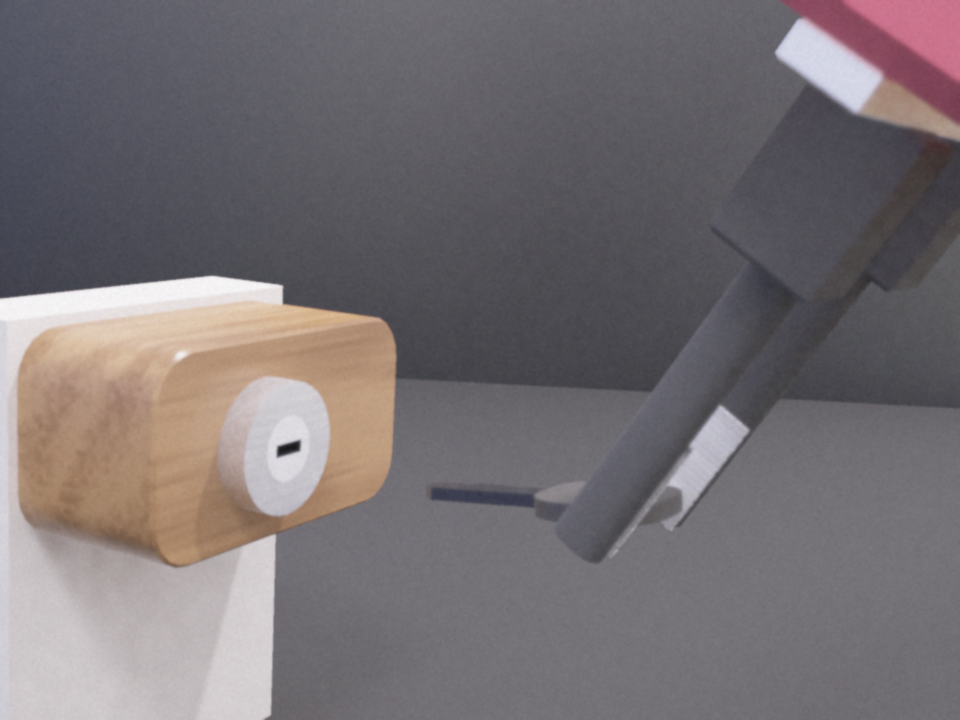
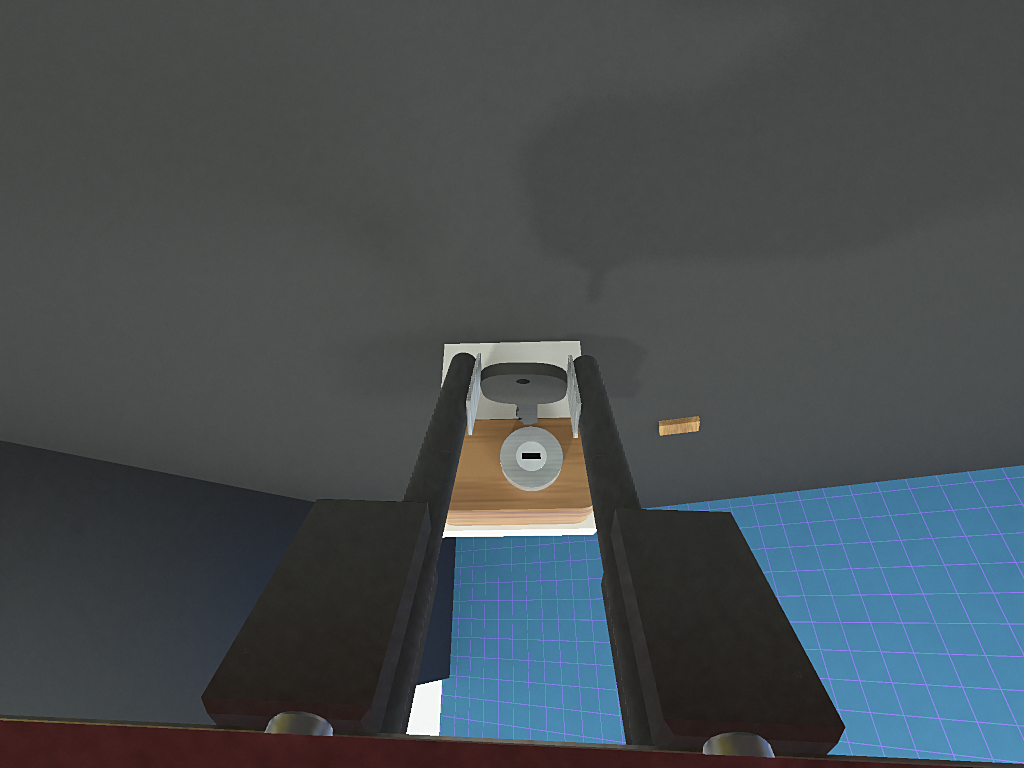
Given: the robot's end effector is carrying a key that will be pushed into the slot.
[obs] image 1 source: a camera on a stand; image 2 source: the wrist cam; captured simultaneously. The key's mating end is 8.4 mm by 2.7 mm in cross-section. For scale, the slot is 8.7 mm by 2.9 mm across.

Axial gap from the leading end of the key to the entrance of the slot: 34.9 mm
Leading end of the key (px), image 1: [429, 489]
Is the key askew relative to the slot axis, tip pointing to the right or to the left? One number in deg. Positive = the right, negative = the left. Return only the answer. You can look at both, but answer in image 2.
1
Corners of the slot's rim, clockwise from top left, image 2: [522, 453], [540, 452], [540, 458], [522, 459]
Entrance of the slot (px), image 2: [531, 455]
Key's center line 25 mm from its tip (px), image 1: [537, 497]
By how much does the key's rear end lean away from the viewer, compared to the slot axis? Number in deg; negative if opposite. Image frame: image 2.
-7
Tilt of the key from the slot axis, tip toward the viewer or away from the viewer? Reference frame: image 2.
Away
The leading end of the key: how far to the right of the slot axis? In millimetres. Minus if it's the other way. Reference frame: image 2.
-2.4
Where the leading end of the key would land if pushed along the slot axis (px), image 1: [294, 460]
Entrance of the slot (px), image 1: [288, 448]
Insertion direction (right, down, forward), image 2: [0.03, 0.46, 0.89]
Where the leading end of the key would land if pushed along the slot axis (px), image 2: [526, 449]
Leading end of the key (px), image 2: [526, 421]
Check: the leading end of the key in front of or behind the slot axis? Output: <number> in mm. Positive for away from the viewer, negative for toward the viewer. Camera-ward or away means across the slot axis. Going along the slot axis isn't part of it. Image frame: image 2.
3.0
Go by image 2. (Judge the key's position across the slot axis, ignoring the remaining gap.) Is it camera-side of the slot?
No.
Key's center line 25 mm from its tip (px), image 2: [525, 401]
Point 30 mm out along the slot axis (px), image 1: [403, 472]
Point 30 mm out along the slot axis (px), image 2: [532, 433]
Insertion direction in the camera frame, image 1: [-0.86, -0.13, 0.49]
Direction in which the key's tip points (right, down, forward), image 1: [-0.88, -0.02, 0.48]
